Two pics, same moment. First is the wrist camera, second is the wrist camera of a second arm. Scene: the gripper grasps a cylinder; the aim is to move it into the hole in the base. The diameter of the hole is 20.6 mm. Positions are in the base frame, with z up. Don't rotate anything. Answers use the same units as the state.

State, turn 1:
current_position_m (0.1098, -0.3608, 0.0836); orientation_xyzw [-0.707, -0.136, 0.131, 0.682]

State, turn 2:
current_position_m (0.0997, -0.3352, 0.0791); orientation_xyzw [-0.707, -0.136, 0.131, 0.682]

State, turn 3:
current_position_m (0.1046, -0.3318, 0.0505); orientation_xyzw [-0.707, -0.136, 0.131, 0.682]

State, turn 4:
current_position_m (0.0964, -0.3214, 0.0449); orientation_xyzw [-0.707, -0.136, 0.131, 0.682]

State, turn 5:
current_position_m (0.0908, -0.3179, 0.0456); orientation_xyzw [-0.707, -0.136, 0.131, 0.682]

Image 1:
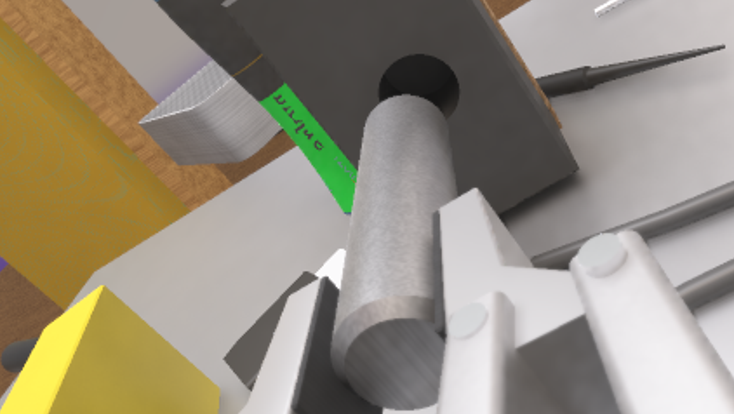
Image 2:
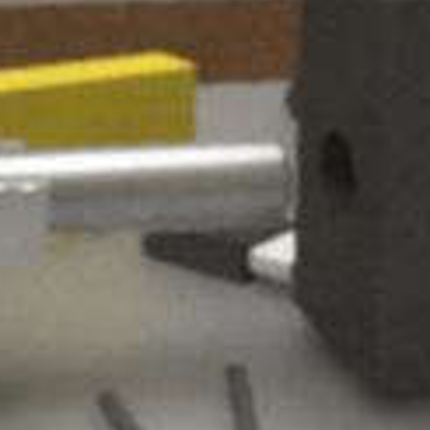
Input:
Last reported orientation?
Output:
[-0.707, -0.136, 0.131, 0.682]

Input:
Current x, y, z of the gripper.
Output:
(0.0908, -0.3179, 0.0456)
